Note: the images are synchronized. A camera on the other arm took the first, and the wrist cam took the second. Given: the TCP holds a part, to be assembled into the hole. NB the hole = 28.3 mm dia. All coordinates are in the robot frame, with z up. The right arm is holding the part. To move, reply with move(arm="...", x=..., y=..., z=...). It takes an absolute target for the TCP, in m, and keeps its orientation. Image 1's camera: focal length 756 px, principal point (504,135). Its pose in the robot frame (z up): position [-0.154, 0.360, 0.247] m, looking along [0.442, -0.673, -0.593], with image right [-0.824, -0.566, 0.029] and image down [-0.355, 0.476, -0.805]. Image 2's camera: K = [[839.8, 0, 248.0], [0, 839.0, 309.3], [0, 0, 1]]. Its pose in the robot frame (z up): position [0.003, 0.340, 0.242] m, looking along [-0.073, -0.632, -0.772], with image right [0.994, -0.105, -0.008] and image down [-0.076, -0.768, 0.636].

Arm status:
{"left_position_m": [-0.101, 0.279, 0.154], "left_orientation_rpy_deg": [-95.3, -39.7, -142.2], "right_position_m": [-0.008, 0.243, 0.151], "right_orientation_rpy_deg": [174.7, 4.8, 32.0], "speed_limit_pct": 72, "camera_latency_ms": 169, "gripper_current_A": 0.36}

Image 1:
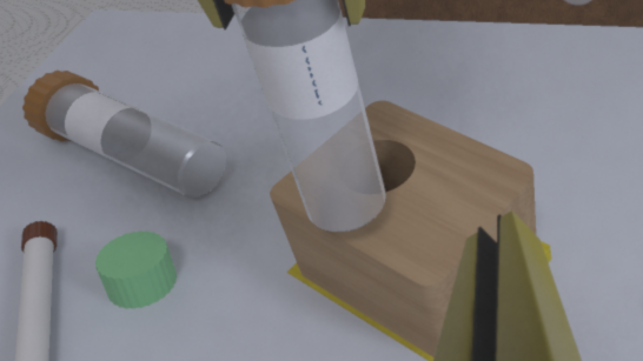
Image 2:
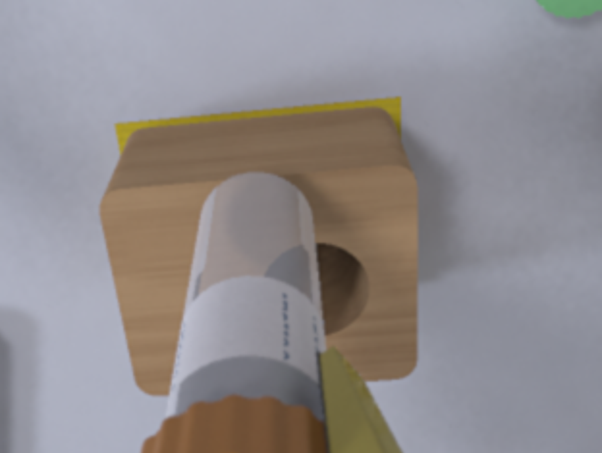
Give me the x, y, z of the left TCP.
[-0.101, 0.279, 0.154]
